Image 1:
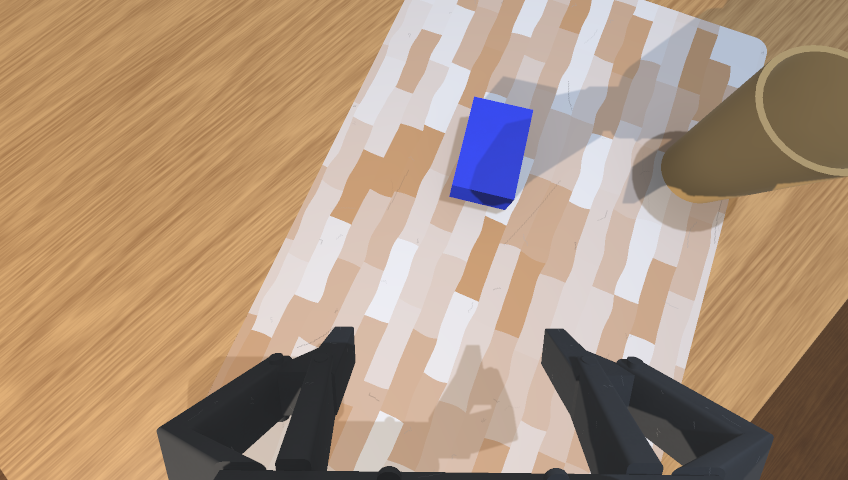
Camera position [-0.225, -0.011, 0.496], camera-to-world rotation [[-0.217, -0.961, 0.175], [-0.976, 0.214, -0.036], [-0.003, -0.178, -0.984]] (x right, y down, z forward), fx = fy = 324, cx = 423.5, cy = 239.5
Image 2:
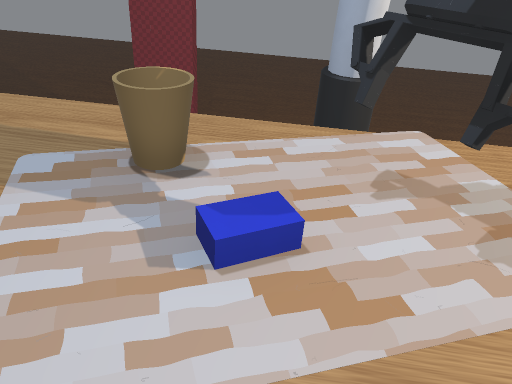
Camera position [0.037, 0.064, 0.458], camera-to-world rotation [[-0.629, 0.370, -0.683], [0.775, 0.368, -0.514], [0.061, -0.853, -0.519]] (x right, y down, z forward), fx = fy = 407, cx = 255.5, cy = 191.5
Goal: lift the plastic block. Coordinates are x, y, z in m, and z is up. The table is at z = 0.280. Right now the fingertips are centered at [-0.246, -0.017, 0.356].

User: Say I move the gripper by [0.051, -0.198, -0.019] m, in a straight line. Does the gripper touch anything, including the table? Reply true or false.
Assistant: true

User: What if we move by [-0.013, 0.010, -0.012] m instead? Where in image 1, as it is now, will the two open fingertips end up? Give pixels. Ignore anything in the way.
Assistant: [342, 377] and [519, 378]

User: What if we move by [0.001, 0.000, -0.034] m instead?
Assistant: [368, 334] and [518, 335]
